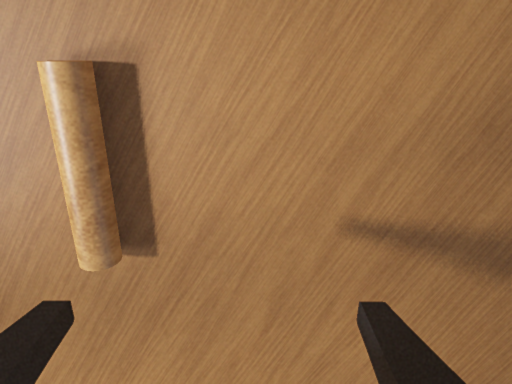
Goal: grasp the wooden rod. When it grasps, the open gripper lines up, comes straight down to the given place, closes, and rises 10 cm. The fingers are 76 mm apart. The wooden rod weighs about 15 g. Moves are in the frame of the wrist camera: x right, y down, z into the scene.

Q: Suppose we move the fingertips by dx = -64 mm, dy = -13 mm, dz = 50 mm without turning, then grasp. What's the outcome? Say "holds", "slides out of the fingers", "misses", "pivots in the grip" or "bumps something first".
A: misses

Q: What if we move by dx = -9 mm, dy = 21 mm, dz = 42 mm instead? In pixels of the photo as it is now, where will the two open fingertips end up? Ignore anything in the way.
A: [104, 328] and [303, 328]

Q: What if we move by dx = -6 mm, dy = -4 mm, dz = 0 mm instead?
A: [49, 296] and [335, 297]
